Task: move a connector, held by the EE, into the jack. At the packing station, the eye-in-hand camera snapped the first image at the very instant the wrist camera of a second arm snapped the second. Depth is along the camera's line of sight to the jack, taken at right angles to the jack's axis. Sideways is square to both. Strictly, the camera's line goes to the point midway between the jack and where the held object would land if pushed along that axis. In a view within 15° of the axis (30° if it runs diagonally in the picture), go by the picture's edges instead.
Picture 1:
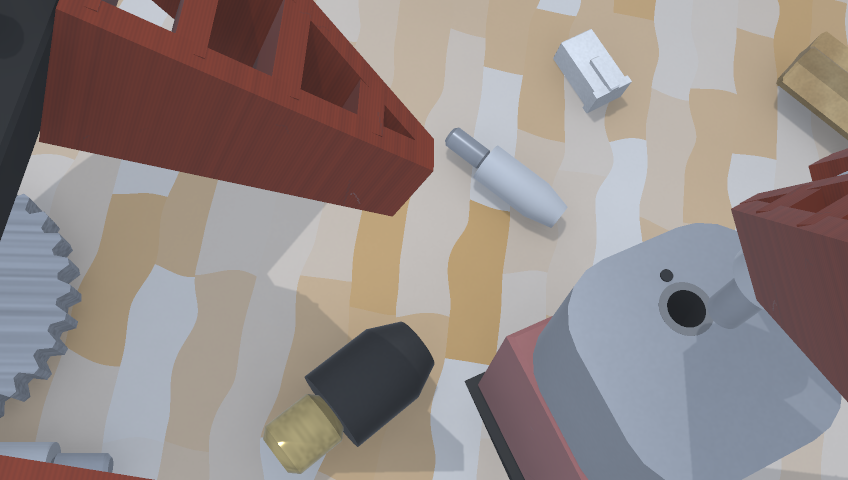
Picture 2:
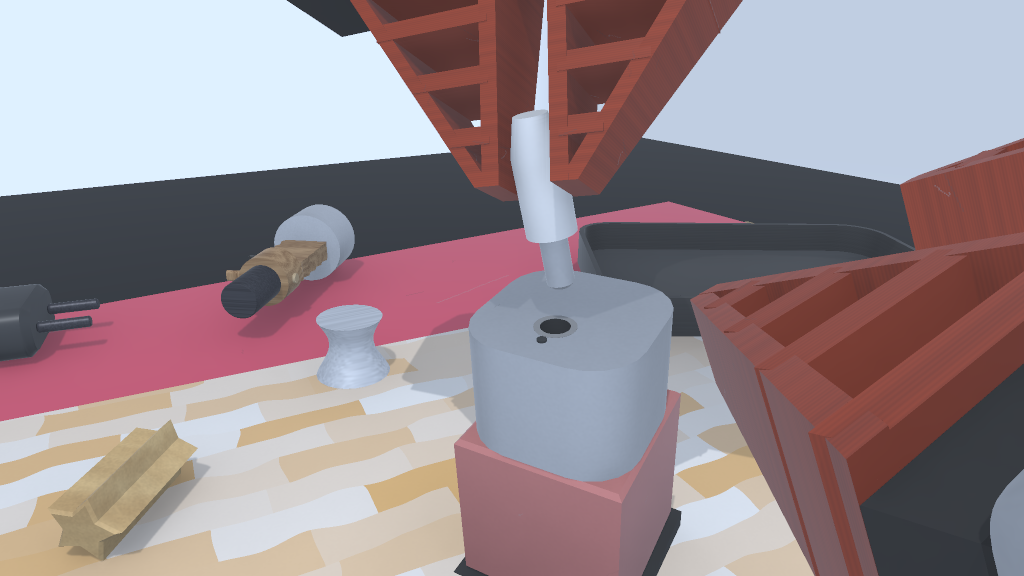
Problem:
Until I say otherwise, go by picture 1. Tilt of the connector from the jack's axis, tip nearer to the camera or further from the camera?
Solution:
nearer
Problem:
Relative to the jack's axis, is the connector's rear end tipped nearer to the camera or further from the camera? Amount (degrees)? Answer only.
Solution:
9 degrees further
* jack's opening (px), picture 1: [686, 308]
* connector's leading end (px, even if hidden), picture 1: [722, 313]
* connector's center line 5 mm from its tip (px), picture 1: [741, 298]
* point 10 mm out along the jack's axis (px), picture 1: [714, 285]
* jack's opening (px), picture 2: [555, 326]
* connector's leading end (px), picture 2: [561, 285]
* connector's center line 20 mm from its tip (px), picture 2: [543, 187]
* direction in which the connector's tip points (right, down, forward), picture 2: [0.20, 0.90, 0.39]
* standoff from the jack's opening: 7.2 mm
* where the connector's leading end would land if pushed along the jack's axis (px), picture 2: [562, 317]
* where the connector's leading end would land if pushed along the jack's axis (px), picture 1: [701, 329]
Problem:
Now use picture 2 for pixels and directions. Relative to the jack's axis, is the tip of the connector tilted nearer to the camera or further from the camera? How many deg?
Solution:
2 degrees nearer
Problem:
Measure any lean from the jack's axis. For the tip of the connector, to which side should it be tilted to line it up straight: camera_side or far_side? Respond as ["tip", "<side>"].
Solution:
["tip", "far_side"]
